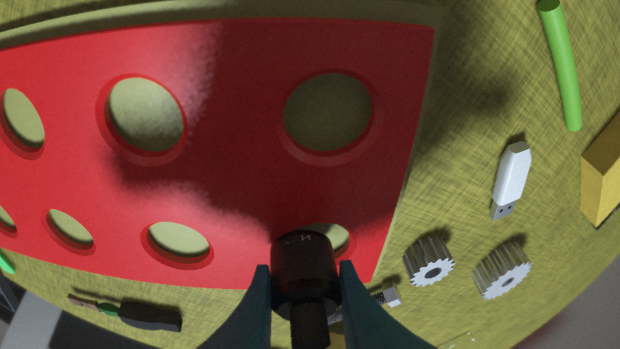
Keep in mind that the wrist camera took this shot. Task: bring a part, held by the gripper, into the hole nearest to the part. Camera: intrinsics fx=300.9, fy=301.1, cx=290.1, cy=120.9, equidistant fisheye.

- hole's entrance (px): (317, 249)
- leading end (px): (300, 245)
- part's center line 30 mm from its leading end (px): (308, 321)
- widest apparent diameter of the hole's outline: 69 px
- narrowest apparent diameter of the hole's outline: 41 px
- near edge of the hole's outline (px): (315, 227)
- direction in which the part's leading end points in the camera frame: [-0.05, -0.46, 0.89]

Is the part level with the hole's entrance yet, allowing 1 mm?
yes
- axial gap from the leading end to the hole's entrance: 0 mm
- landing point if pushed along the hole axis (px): (300, 245)

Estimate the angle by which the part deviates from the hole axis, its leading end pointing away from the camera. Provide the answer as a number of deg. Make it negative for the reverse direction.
0

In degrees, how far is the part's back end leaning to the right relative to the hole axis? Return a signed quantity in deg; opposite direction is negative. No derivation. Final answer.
0

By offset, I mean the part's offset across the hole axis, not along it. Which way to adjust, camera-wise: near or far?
Far.

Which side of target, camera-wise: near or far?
Near.
